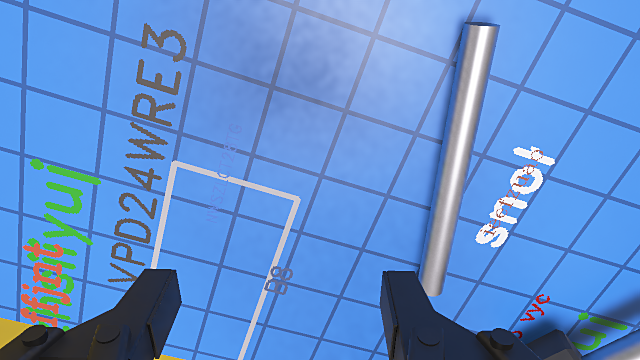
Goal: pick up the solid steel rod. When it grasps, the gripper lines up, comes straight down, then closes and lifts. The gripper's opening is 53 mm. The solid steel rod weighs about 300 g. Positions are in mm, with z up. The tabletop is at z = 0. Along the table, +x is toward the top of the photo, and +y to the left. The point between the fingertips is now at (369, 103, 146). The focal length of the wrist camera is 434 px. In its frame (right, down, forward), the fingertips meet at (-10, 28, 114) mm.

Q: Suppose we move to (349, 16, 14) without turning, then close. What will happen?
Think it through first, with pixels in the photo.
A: Open fingertips: (411, 154) and (507, 154)
Their height above the table: 14 mm
Way in: clear.
The fingers overlap it by 3 mm from their tips.
They meet a corner or a slope.
That's too steep for friction to hold.
Answer: It slips out of the fingers as they lift.
